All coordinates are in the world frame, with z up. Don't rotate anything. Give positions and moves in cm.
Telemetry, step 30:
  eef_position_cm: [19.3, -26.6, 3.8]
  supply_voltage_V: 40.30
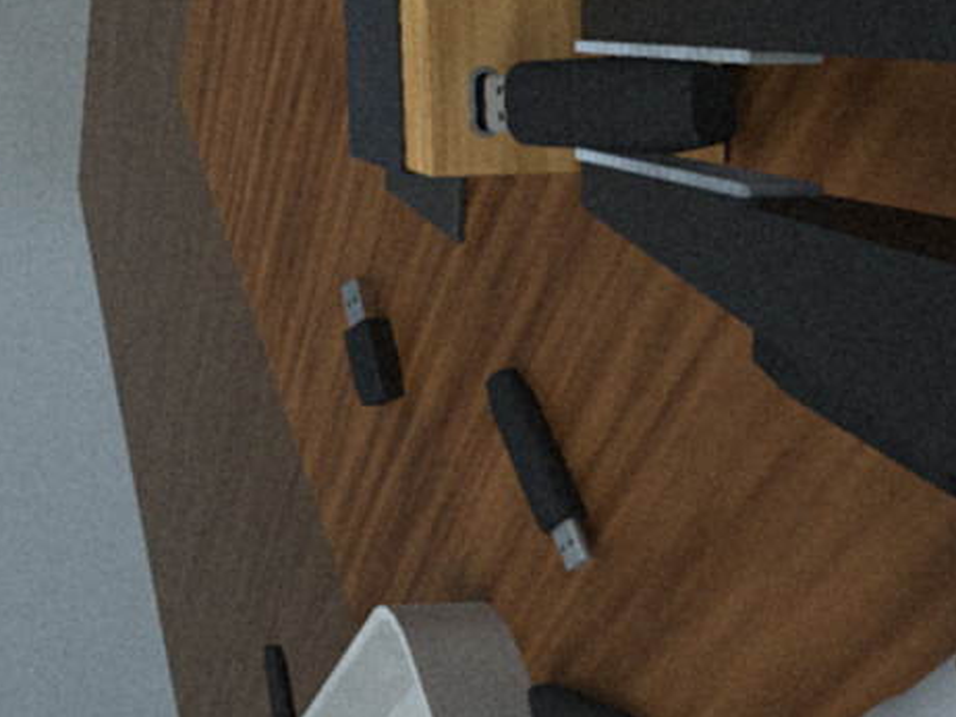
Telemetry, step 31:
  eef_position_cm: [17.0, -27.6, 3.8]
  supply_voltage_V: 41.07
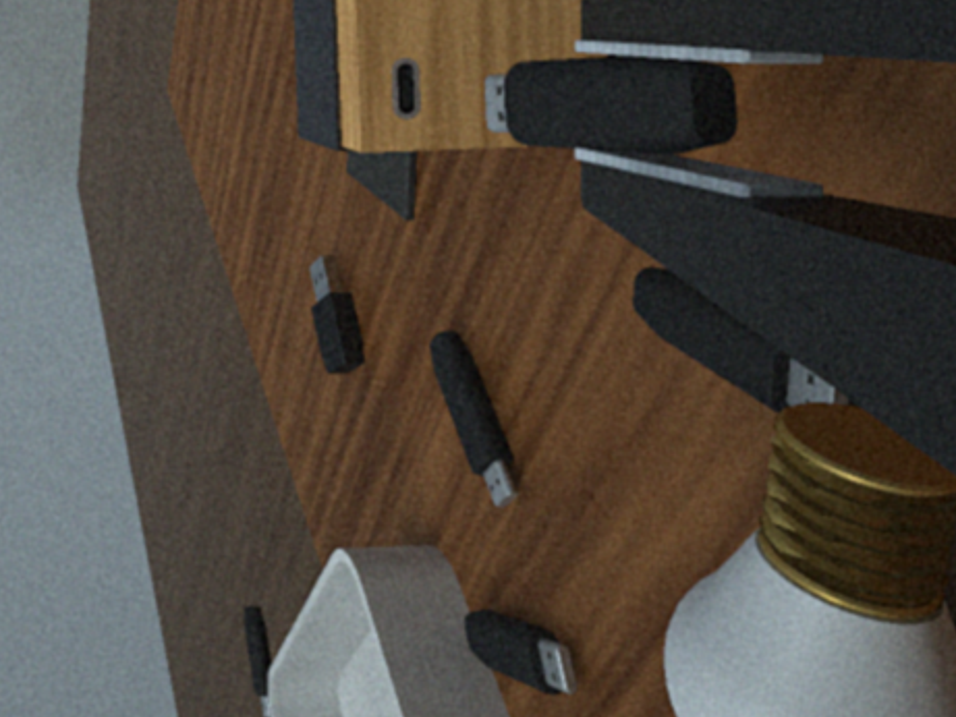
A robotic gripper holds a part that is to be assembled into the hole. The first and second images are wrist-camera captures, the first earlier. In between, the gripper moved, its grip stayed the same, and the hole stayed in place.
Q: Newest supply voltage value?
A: 41.07 V
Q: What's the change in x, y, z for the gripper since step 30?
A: [-2.3, -1.0, 0.0]
